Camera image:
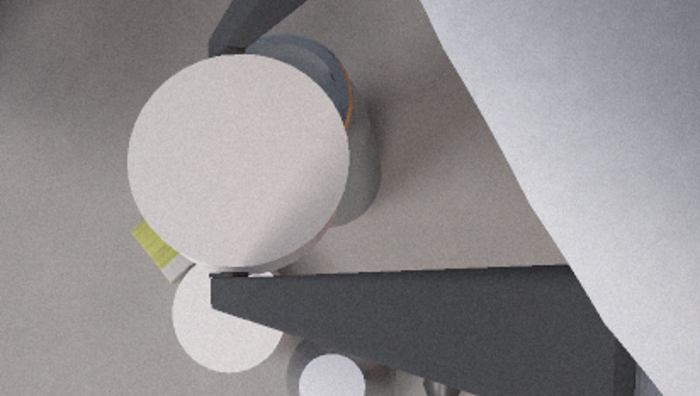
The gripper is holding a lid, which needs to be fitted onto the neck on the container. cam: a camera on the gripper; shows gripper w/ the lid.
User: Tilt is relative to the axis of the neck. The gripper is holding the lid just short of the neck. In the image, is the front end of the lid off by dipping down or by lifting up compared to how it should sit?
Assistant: down
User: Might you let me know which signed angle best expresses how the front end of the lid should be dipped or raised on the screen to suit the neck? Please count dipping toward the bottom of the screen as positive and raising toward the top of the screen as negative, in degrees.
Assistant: -3°
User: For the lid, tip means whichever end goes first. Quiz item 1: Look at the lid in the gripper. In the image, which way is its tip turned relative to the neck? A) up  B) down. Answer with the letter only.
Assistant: B
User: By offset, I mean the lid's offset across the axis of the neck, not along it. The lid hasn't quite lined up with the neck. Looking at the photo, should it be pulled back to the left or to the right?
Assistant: It should be pulled back to the right.
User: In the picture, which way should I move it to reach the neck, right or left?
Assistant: right
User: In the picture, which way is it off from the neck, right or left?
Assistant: left
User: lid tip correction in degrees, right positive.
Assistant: 11
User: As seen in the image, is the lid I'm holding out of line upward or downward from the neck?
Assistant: downward
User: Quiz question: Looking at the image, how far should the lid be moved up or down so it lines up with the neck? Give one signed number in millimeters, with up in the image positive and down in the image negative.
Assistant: +24.6 mm
